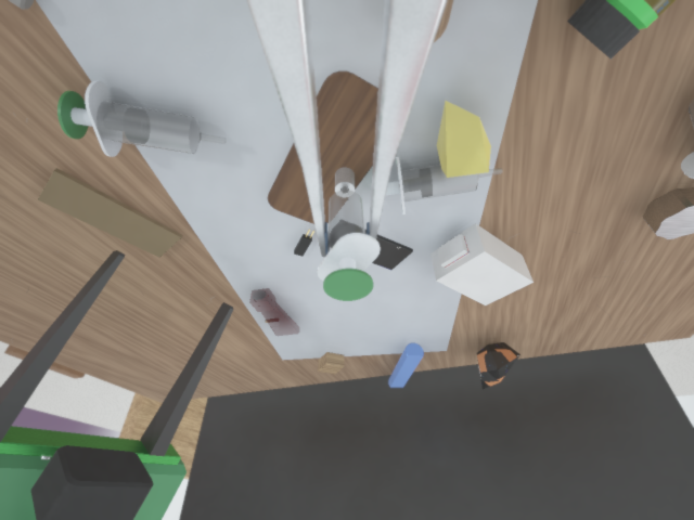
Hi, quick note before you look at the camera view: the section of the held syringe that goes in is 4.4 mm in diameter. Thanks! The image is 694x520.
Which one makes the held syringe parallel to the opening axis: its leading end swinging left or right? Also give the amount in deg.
right, 0.9°
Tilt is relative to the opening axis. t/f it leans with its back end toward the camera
true
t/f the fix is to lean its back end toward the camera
false
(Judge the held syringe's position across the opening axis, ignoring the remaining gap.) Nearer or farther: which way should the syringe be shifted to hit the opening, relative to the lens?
Farther
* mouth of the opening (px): (344, 189)
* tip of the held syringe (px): (345, 186)
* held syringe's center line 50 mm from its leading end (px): (346, 245)
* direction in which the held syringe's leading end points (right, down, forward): [-0.02, -0.75, 0.66]
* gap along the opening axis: 0.2 mm
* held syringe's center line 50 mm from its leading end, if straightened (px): (345, 248)
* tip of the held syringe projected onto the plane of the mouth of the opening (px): (345, 186)
